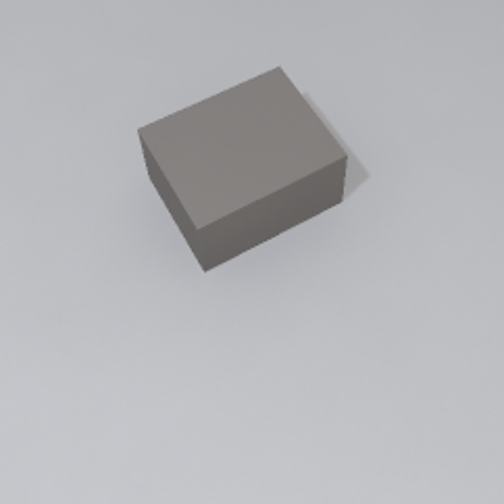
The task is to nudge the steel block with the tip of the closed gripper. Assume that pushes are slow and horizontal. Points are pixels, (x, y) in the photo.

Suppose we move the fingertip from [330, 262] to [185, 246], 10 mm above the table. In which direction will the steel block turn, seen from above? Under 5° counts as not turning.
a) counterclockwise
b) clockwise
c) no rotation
b
